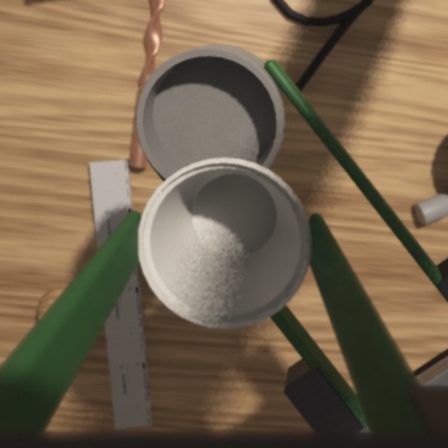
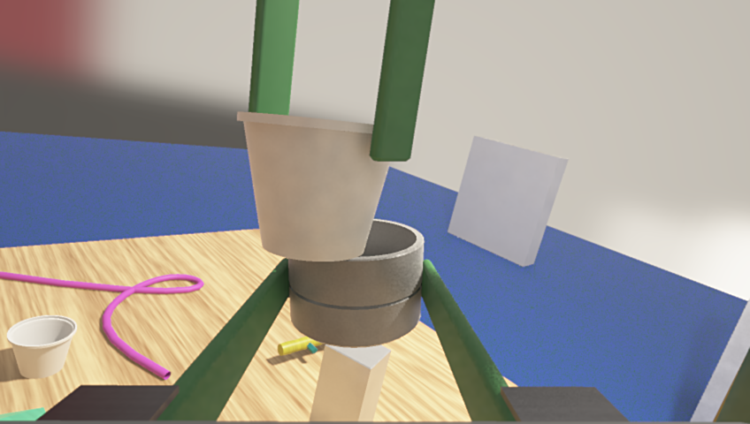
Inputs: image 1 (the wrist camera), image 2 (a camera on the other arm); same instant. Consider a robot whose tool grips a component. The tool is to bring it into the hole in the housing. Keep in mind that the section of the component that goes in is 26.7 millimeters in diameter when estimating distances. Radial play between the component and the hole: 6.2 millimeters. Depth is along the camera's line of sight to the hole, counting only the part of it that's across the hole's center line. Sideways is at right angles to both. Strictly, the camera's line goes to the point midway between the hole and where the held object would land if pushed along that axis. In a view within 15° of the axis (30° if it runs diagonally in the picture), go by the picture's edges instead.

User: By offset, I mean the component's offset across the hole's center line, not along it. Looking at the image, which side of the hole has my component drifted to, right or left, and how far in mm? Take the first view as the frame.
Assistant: Right, 17 mm
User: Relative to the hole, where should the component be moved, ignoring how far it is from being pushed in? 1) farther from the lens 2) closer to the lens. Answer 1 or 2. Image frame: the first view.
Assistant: 2
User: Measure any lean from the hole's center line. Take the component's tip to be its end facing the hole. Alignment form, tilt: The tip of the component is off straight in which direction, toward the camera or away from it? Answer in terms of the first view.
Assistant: The tip is off straight by 6° away from the camera.
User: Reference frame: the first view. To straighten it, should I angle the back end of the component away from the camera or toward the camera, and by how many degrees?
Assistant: Away from the camera, 6 degrees
